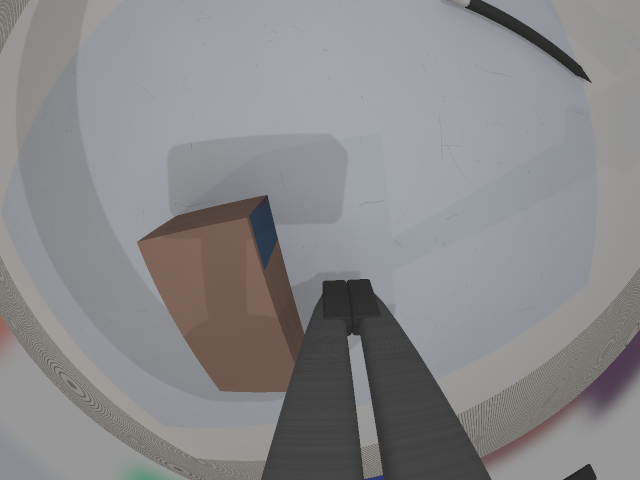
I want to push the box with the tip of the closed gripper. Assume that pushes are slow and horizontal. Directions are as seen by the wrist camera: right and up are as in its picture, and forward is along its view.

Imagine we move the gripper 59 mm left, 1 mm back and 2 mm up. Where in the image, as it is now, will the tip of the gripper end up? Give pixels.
(219, 282)

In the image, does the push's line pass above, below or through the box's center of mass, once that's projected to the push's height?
Above it

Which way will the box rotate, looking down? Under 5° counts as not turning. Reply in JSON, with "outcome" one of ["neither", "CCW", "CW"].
{"outcome": "CCW"}
